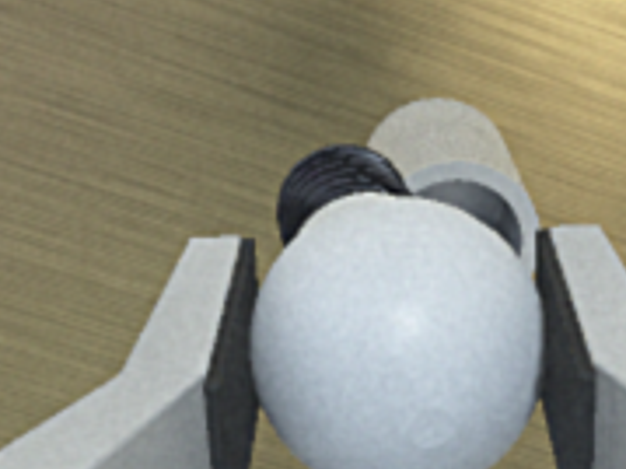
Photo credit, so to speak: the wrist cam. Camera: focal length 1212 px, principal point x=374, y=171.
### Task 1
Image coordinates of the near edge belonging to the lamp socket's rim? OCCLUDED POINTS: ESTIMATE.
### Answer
x=446, y=180
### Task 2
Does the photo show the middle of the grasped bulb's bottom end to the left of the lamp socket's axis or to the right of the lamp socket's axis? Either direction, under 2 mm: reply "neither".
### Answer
Left
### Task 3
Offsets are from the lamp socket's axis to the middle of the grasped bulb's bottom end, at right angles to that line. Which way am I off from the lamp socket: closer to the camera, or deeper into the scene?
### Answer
Closer to the camera.
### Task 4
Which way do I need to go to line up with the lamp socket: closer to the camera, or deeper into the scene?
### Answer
Deeper into the scene.
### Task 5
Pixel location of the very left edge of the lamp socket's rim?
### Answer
x=388, y=253
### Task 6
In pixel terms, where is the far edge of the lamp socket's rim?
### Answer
x=463, y=303
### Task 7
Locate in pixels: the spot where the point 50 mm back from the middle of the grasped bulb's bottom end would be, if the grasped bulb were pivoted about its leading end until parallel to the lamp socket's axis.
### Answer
x=347, y=404
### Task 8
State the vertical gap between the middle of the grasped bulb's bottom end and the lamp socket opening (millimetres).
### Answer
6.1 mm
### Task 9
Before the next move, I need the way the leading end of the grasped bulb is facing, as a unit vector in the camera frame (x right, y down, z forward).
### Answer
[-0.19, -0.37, 0.91]
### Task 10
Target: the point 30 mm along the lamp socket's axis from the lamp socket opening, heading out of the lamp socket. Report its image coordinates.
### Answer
x=482, y=347
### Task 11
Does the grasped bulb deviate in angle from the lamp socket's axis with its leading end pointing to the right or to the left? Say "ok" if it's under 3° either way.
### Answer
Left
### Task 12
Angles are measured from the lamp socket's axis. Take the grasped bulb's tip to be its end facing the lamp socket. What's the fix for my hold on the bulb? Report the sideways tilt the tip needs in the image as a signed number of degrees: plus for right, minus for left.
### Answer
8°
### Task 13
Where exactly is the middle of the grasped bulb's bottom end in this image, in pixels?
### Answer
x=340, y=202
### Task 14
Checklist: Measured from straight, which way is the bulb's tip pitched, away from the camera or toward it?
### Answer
The tip is pitched 5° toward the camera.
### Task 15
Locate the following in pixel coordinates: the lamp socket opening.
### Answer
x=455, y=243
